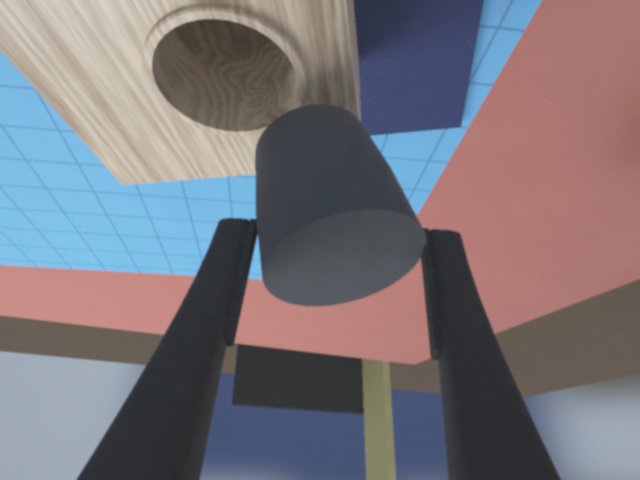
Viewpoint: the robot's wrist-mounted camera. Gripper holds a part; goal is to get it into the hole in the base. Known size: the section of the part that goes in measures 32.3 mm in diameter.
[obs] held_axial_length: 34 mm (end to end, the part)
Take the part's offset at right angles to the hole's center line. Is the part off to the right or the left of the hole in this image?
The right

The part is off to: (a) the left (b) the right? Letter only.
b

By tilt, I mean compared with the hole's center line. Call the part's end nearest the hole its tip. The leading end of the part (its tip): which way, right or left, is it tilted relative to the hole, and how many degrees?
Left, 12°

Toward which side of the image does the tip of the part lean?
Left

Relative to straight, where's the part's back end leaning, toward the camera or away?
It's leaning toward the camera.

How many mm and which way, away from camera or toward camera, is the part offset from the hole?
9.9 mm away from the camera.
